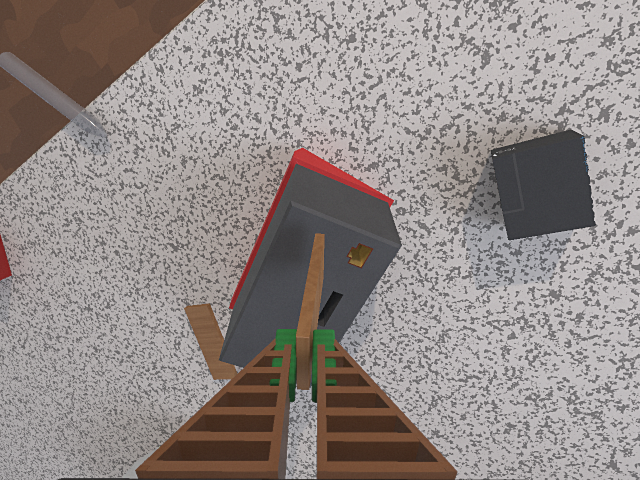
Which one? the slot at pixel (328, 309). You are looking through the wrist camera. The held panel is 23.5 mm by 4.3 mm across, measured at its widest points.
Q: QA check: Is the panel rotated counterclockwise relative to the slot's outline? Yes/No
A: Yes
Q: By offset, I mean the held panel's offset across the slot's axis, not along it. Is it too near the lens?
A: Yes
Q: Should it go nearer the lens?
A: No
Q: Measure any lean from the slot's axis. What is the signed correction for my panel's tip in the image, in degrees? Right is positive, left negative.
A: -4.3°
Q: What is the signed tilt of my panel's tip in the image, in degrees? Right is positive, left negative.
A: 4.3°
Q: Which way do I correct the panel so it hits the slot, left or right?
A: right
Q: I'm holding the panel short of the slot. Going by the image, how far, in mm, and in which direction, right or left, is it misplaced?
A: 4.2 mm, left
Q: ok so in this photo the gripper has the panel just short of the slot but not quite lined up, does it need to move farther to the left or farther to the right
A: farther to the right
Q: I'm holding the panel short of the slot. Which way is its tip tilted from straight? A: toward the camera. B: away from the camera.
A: B
